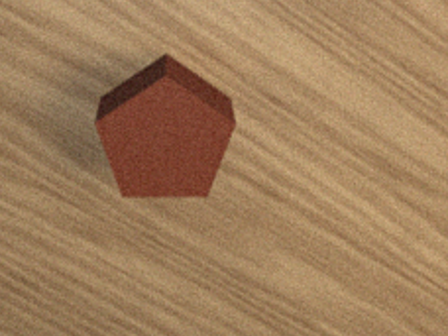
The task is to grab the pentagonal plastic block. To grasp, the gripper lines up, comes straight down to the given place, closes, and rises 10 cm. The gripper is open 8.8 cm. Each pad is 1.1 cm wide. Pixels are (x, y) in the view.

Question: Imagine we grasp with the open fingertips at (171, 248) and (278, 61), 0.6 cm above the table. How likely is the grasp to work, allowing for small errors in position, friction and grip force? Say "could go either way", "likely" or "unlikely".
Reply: could go either way
